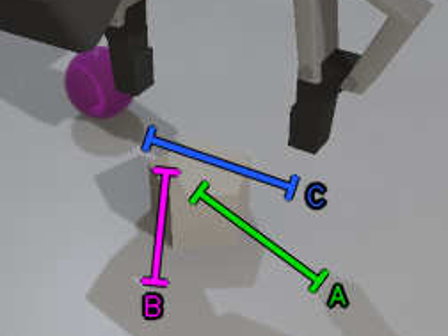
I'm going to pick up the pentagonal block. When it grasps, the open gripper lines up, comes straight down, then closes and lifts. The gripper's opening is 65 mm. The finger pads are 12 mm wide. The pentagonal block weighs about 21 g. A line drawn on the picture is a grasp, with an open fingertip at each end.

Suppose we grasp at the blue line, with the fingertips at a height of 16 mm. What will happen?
It's held firmly, and lifts cleanly.
